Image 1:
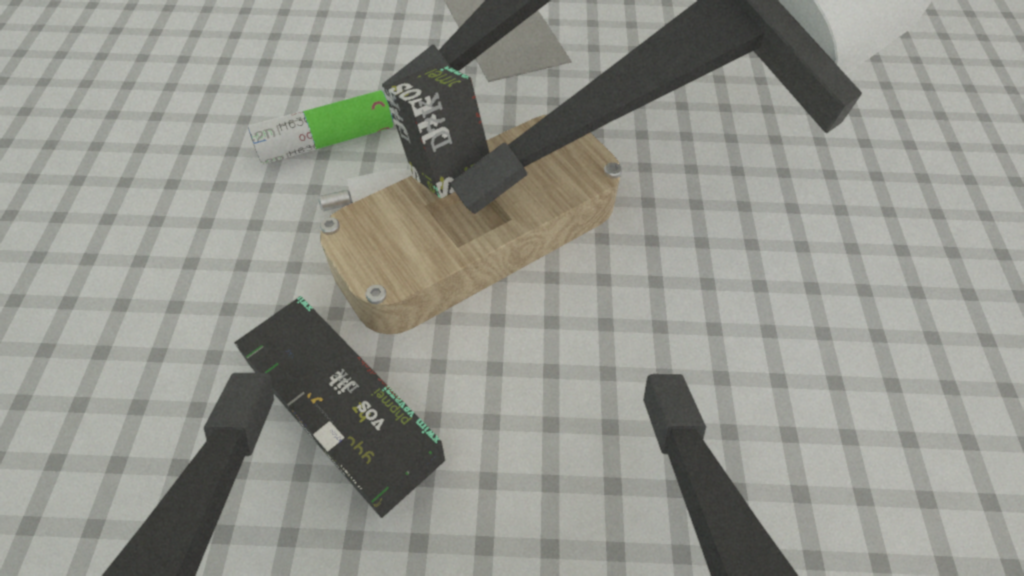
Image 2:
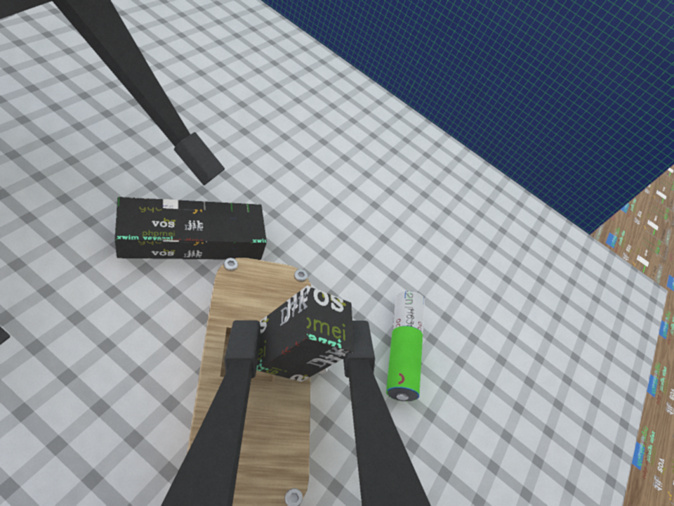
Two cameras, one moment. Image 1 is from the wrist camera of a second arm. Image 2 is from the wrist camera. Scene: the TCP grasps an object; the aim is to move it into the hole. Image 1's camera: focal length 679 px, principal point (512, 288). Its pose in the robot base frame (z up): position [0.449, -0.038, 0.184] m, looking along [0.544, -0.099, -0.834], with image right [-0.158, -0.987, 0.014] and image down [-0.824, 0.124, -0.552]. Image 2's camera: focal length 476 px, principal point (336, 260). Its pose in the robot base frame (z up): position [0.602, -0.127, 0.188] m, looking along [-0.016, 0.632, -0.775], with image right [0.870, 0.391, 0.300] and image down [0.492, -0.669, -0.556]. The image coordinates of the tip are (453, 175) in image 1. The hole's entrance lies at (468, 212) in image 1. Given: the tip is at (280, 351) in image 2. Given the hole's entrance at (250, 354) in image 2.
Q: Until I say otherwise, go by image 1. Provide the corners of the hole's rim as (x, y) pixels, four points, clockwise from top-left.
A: (424, 205), (477, 179), (512, 219), (457, 248)

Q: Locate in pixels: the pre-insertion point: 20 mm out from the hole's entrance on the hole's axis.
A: (465, 168)

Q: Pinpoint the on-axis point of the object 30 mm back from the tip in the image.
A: (426, 85)

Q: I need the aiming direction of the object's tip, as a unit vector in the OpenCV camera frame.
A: [0.20, 0.76, 0.62]

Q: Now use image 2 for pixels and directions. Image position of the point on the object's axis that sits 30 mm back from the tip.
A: (329, 320)

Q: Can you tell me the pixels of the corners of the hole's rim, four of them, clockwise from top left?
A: (226, 327), (277, 333), (274, 382), (220, 376)

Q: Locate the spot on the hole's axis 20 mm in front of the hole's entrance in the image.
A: (259, 330)

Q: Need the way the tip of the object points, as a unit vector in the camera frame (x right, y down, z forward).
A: [-0.62, 0.47, 0.63]

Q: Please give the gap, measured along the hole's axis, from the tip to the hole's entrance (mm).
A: 7.6 mm

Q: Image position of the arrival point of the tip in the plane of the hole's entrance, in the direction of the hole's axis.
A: (275, 359)

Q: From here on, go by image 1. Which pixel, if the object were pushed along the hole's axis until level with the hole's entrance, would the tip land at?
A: (454, 191)

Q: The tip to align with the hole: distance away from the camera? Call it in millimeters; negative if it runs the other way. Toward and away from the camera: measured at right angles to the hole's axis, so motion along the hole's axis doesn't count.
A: -9.4

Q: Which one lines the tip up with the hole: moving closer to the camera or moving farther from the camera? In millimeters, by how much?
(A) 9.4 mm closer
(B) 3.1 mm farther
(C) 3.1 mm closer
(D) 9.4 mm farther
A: A

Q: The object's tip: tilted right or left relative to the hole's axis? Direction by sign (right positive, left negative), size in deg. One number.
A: 10

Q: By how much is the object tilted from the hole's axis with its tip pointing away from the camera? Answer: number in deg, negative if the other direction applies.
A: -18

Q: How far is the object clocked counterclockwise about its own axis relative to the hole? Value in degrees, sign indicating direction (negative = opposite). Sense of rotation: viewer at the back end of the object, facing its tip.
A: 1
